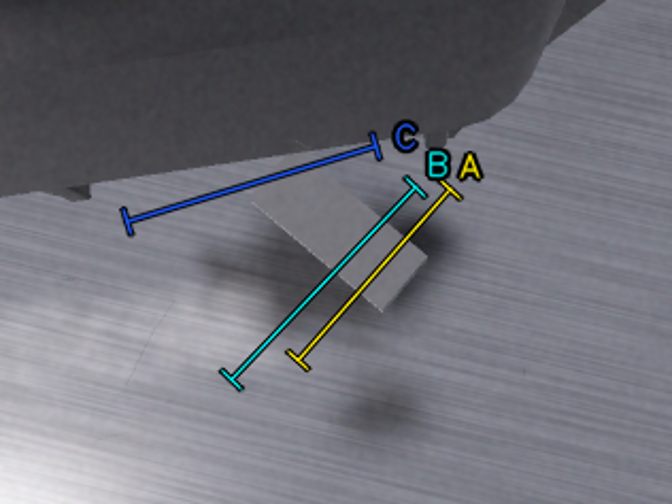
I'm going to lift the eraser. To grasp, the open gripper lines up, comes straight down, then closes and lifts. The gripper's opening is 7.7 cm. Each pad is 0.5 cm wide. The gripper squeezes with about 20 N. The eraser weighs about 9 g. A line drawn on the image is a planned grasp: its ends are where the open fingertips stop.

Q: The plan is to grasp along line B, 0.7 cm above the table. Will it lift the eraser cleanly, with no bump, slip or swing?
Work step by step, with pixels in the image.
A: Open fingertips: (231, 379) and (415, 187)
Way in: clear.
The fingers overlap it by 0.4 cm from their tips.
Width at the pads: 2.0 cm
Once gripped, the pads press on it about 10° from head-on.
Weight: about 9 g
Center of mass: (339, 230), 0.8 cm horizontally from the middle of where it's gripped
The pads can hold that.
Answer: Yes
